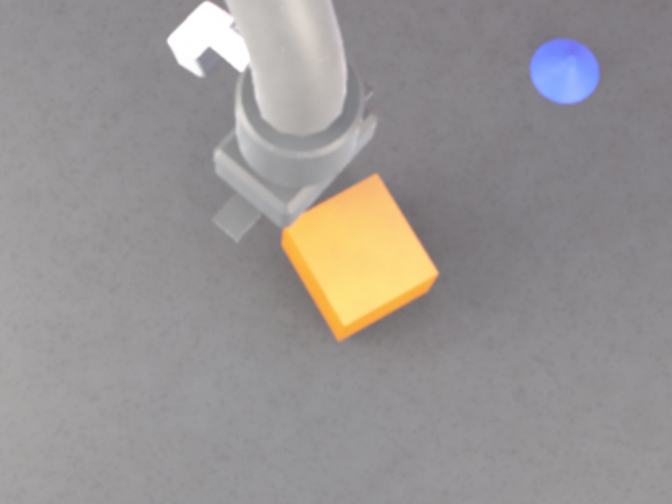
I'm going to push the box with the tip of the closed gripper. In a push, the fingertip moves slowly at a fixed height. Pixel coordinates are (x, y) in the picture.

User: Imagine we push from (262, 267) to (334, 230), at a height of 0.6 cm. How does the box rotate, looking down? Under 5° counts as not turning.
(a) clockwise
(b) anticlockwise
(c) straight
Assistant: a
